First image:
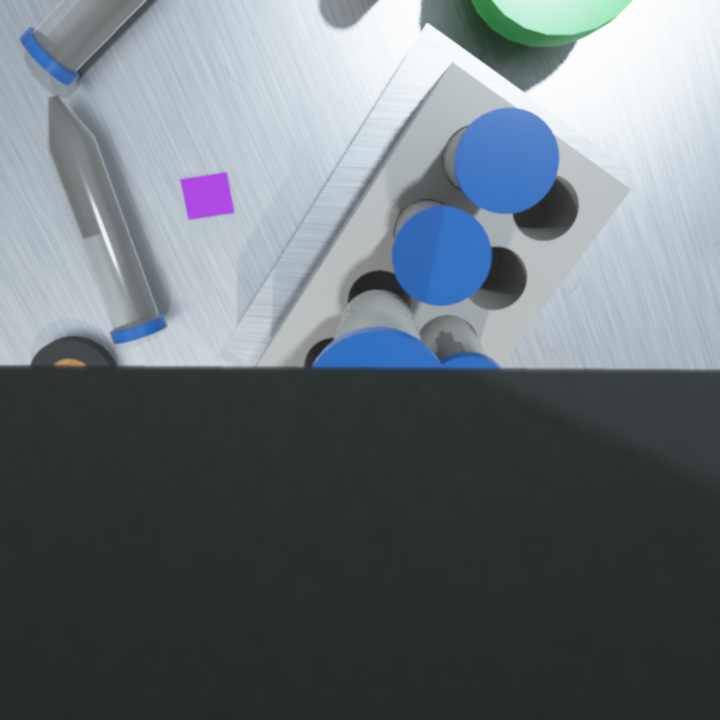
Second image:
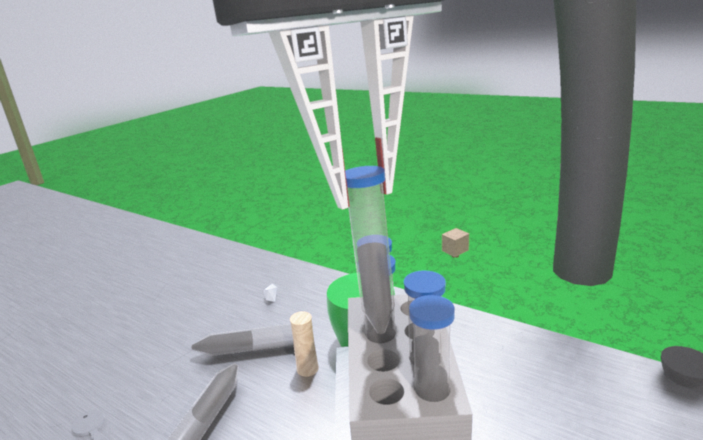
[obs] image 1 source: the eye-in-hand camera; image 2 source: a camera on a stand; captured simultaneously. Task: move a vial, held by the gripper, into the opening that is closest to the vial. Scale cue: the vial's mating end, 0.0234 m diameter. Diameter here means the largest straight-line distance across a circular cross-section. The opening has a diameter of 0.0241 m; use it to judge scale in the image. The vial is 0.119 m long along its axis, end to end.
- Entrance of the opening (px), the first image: [379, 301]
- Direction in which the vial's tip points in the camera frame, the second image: [0.12, 0.93, 0.35]
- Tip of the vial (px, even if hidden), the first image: [377, 317]
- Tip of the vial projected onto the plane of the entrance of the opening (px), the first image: [377, 302]
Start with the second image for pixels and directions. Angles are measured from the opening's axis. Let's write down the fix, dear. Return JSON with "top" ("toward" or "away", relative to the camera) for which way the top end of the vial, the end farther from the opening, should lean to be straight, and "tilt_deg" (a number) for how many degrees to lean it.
{"top": "toward", "tilt_deg": 3.6}
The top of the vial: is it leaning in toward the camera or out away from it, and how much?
Out away from the camera, 3.6 degrees
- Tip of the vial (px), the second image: [381, 331]
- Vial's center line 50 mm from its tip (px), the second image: [373, 269]
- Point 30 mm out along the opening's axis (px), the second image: [381, 327]
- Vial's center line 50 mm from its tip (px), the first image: [377, 342]
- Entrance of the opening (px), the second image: [383, 360]
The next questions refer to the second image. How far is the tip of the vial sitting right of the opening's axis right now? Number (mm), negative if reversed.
-0.5
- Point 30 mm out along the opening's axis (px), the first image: [379, 319]
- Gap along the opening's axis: 26.5 mm
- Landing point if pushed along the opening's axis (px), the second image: [382, 360]
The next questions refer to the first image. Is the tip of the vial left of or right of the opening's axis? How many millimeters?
Left, 0.8 mm
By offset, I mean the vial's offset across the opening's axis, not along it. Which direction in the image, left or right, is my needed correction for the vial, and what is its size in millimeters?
Right, 0.8 mm
